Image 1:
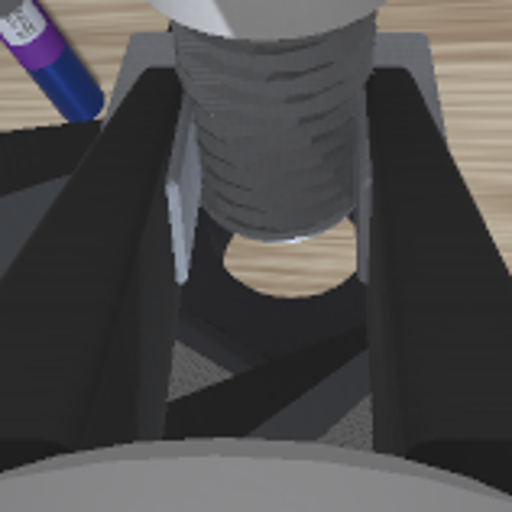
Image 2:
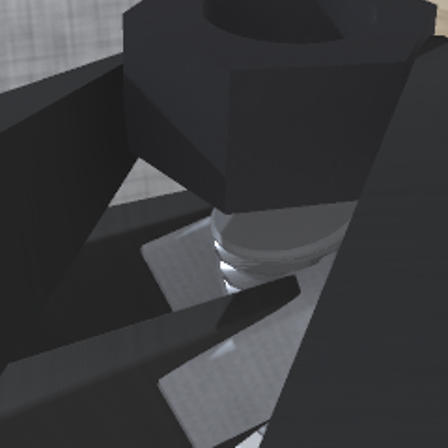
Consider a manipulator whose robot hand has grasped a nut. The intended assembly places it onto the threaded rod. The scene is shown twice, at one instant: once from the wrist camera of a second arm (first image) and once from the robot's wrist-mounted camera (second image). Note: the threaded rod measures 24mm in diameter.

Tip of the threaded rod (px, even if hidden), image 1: (280, 174)
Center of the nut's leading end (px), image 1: (293, 215)
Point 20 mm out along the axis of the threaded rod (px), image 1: (284, 257)
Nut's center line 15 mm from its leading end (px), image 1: (296, 256)
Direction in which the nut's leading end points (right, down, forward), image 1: [-0.01, -0.58, -0.82]
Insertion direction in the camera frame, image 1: [0.00, -0.72, -0.69]
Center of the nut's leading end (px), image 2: (282, 136)
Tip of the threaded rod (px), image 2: (287, 204)
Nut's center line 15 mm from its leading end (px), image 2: (288, 43)
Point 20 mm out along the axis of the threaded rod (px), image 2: (268, 89)
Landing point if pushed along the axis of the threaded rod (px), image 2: (292, 197)
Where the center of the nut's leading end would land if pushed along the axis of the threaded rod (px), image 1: (291, 168)

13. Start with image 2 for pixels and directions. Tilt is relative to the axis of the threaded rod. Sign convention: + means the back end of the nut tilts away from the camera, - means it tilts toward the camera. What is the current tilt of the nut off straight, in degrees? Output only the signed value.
+2

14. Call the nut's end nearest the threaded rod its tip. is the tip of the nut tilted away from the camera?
no

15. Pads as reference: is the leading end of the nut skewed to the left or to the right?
Left

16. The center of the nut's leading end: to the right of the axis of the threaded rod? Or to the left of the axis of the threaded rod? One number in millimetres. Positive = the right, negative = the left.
1.0

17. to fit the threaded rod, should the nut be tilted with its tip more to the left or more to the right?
right

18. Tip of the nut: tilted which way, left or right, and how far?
11° to the left

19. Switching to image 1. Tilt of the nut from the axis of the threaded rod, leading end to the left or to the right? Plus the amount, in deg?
1° left
